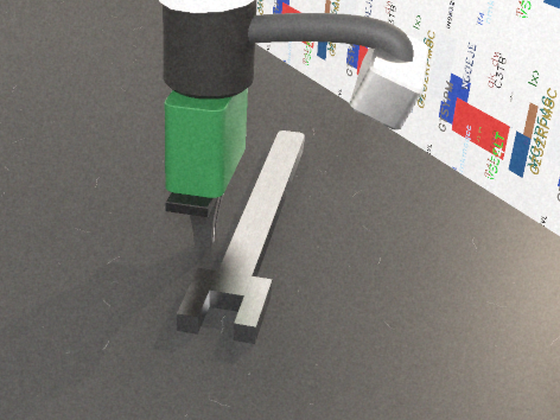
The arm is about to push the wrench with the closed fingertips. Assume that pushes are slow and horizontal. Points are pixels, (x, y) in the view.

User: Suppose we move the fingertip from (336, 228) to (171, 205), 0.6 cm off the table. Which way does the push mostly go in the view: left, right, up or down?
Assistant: left

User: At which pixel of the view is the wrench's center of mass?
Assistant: (256, 227)

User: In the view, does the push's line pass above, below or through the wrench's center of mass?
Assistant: Above it

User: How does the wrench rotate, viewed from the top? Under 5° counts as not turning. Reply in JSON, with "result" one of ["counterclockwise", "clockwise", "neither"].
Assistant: {"result": "counterclockwise"}
